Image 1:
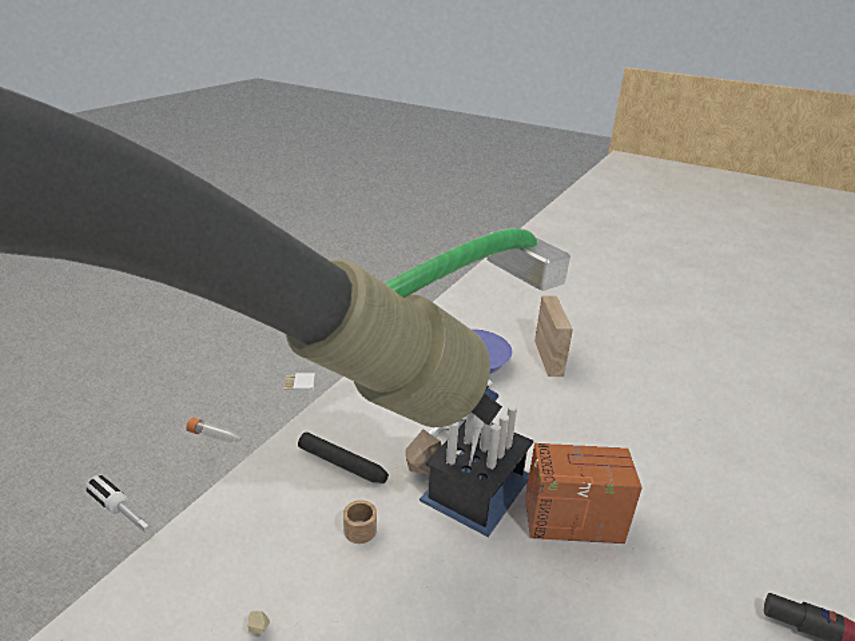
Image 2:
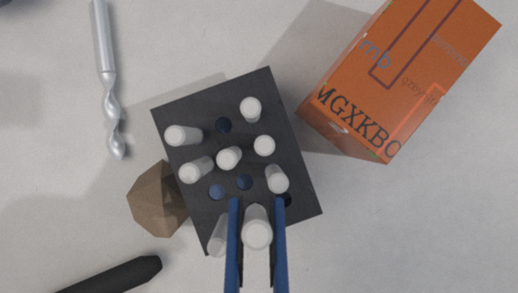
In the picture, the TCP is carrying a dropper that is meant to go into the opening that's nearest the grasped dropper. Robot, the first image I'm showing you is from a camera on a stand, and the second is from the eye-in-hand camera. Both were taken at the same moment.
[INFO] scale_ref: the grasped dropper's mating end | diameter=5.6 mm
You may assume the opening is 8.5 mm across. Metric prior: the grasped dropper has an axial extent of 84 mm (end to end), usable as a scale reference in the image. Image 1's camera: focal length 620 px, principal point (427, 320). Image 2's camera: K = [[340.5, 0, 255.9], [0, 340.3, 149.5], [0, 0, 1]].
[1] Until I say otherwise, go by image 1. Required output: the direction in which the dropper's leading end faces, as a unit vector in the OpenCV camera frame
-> [-0.13, 0.88, 0.47]
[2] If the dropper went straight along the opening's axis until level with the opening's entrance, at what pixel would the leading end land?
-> (469, 467)
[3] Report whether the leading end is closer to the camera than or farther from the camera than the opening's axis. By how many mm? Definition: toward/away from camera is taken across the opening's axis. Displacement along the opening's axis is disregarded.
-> 2.6 mm farther
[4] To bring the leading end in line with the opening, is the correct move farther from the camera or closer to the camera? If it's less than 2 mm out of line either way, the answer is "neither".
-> closer
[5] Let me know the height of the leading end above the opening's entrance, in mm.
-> 1.8
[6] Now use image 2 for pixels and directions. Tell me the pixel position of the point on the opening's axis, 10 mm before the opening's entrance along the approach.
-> (255, 214)
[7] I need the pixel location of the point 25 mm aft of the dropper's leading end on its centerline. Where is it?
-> (255, 209)
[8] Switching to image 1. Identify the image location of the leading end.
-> (469, 465)
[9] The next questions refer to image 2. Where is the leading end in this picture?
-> (255, 203)
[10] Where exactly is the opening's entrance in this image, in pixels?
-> (255, 210)
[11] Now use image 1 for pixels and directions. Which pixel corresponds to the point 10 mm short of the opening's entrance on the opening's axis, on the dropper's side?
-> (467, 460)
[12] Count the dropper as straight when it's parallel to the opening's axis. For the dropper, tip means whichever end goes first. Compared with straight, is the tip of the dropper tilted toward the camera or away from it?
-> The tip is tilted 3.6° toward the camera.
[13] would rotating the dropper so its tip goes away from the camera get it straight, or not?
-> yes
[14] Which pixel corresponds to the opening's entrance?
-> (466, 469)
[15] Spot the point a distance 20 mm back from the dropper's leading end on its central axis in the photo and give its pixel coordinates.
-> (473, 446)
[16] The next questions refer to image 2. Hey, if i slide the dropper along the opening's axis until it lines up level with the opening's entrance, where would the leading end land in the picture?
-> (255, 202)
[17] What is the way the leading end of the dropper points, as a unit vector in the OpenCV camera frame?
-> [-0.01, 0.06, 1.00]
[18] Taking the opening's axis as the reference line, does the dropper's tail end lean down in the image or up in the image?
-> up
